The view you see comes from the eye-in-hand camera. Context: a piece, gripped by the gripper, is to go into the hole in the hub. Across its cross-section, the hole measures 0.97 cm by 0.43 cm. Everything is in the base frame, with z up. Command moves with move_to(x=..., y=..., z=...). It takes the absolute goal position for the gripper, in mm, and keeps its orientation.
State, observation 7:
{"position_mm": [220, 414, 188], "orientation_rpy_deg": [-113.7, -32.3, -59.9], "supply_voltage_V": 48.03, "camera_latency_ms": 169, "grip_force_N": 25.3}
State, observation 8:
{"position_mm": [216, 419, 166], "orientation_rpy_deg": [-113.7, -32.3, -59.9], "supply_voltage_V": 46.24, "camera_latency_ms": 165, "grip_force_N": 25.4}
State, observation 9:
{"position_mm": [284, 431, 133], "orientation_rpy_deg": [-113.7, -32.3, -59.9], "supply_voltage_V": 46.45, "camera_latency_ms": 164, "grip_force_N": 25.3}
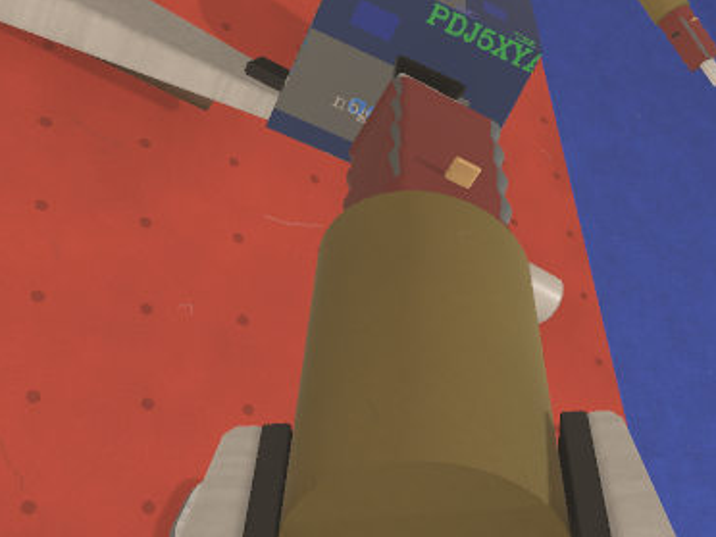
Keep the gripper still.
move_to(x=284, y=431, z=133)
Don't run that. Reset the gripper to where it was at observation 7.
move_to(x=220, y=414, z=188)
